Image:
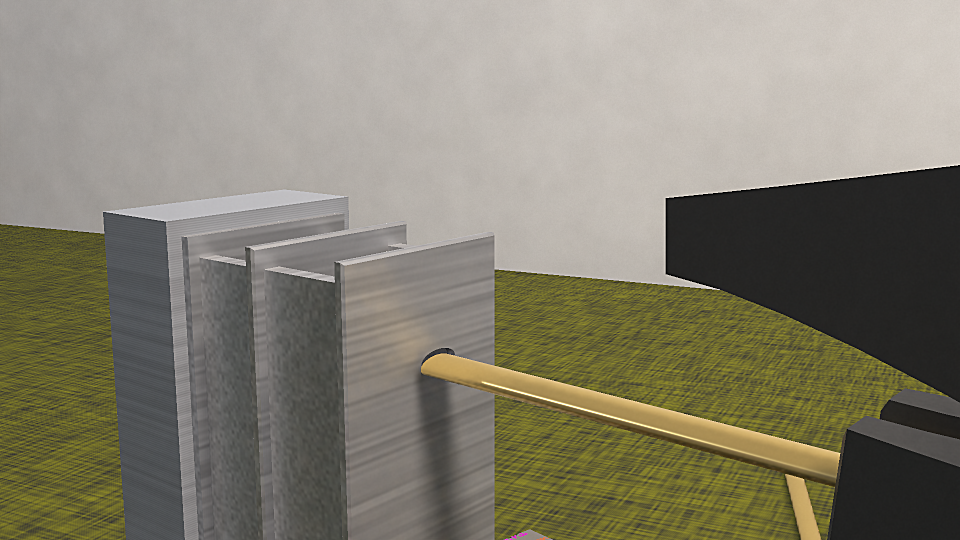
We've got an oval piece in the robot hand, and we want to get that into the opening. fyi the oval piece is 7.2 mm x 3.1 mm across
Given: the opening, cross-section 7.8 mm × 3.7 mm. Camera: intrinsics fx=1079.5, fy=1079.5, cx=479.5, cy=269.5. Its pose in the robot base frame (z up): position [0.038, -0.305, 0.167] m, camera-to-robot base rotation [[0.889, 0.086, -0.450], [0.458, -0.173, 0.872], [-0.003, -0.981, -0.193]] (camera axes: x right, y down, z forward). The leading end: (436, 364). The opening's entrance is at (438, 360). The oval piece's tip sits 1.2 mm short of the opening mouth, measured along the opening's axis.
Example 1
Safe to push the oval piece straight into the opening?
No. Shift the oval piece 0.6 mm toward the top of the picture and 1.6 mm to the far side. Then guide it straight in.
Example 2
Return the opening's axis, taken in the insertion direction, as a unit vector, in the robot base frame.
[-0.98, 0.21, 0.00]
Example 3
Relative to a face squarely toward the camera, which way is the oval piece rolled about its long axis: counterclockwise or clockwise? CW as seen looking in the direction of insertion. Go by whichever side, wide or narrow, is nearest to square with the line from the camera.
counterclockwise
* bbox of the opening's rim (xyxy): [421, 347, 454, 373]
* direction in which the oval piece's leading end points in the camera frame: [-0.77, -0.14, 0.62]
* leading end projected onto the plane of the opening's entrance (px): (430, 363)
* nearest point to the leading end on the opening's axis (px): (444, 361)
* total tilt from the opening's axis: 1 deg
